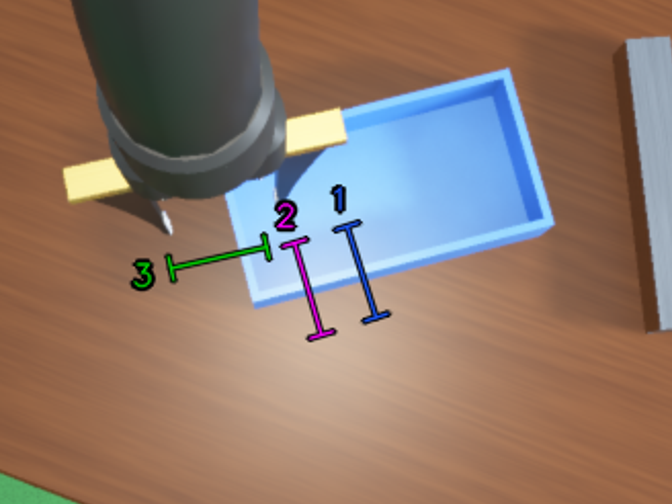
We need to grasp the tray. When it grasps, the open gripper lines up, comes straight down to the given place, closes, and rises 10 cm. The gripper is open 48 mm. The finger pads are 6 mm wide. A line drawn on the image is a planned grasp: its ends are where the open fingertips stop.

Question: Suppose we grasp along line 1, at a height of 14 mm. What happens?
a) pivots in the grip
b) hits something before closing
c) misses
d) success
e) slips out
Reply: d
